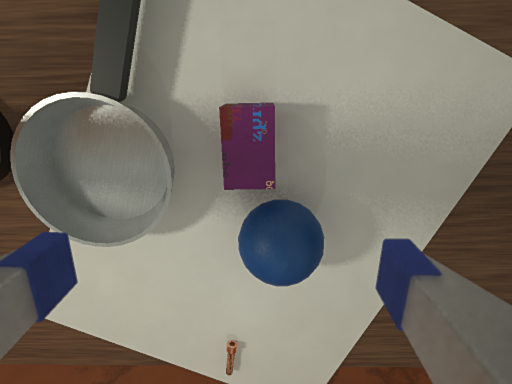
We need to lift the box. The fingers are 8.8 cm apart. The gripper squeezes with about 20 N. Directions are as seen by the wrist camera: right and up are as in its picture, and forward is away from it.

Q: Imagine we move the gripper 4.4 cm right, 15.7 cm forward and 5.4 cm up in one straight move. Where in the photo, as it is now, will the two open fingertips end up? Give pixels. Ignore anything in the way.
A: (244, 148) and (356, 149)

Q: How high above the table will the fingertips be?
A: 3.2 cm

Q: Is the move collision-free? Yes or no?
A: No
